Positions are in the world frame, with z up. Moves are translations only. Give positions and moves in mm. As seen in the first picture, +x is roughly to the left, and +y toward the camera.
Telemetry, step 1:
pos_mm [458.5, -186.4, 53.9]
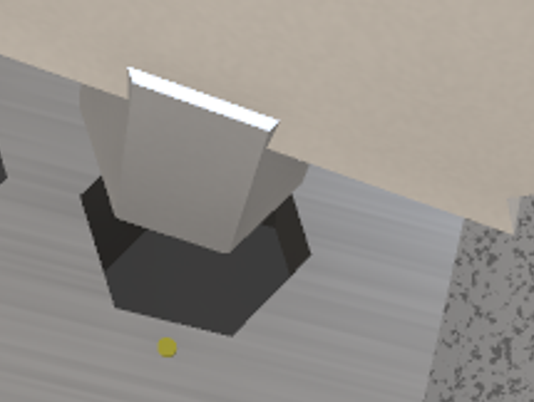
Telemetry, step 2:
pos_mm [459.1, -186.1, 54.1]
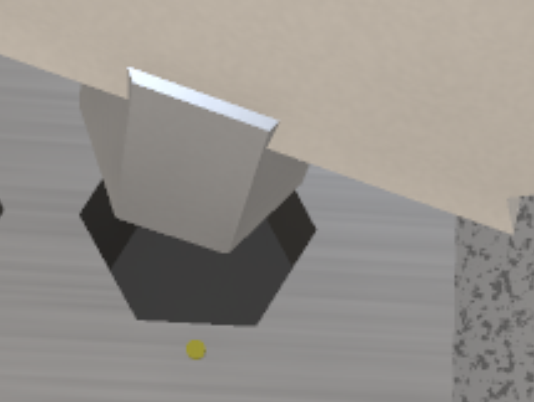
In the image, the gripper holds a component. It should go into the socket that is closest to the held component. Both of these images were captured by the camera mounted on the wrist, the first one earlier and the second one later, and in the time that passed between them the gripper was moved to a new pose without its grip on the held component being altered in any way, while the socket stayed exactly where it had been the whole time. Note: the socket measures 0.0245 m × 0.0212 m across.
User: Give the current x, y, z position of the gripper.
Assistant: [459.1, -186.1, 54.1]
